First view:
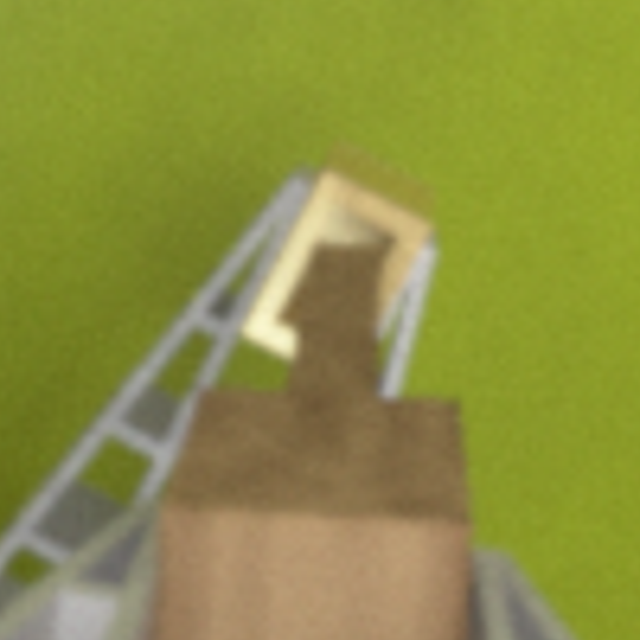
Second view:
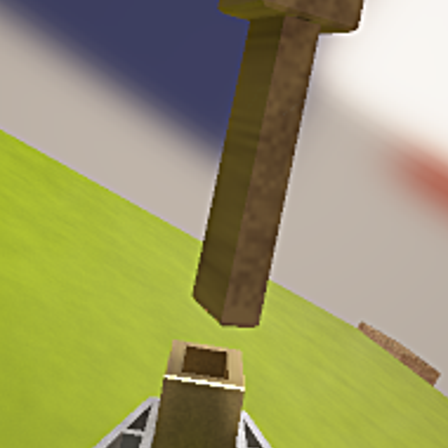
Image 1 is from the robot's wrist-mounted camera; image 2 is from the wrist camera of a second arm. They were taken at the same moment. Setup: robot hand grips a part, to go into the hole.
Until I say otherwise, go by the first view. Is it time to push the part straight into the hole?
No. Tilt the part's back end 3° toward the top of the picture, pivoting on its tip. Turn it 24° clockwise, as seen from its back end. Shift the part 1.7 mm left and 1.2 mm toward the top of the picture. Then guide it straight in.

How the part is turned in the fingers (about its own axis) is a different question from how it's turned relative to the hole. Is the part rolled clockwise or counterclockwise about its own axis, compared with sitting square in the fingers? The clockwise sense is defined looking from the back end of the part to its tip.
counterclockwise
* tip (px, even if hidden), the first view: (344, 307)
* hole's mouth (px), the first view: (336, 278)
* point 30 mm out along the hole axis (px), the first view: (320, 336)
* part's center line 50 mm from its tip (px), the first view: (329, 450)
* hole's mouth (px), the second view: (206, 361)
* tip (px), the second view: (223, 314)
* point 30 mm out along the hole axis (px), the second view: (227, 227)
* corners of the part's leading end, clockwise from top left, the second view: (196, 302), (223, 304), (251, 328), (222, 326)
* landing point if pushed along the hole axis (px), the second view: (215, 363)
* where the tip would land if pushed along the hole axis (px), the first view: (348, 288)

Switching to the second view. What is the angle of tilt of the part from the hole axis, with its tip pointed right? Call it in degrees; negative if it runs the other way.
-3
